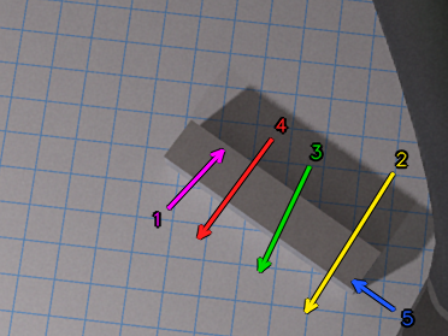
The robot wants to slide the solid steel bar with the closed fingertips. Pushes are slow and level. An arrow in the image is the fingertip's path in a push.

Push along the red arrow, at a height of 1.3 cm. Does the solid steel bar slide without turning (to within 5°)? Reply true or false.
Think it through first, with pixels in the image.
The push goes from (271, 139) to (199, 236).
In the image, it goes mostly down.
The center of mass is at (271, 207).
The push's line passes left of the center of mass.
Pushing down, left of the center of mass, turns it counterclockwise.
Answer: false
